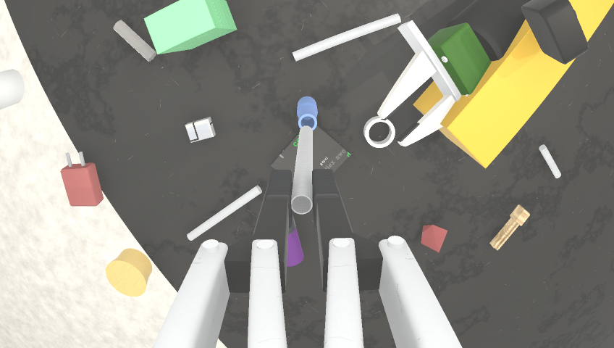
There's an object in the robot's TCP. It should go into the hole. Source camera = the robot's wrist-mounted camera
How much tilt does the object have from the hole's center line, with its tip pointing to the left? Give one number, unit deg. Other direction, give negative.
-1.4
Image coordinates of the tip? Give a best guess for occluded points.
(306, 132)
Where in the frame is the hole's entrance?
(307, 122)
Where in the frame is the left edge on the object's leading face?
(299, 131)
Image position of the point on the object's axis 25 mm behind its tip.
(305, 144)
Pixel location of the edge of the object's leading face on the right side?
(312, 132)
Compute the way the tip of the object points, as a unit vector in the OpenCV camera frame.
[0.02, -0.39, 0.92]
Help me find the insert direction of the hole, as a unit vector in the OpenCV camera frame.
[-0.01, -0.38, 0.93]
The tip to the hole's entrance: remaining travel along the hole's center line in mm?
Hard to tell from nearly end-on: roughly 9 to 35 mm. A side view would help.
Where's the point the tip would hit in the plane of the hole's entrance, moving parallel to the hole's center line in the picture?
(305, 121)
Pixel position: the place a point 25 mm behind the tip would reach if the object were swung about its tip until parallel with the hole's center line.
(306, 143)
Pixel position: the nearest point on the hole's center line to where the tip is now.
(308, 133)
